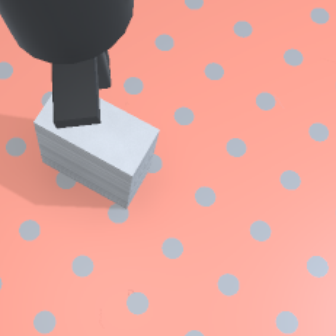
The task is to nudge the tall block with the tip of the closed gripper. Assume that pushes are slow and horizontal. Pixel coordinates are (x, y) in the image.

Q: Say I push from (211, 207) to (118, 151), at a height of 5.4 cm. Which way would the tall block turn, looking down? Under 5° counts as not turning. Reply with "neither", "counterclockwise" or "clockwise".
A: neither
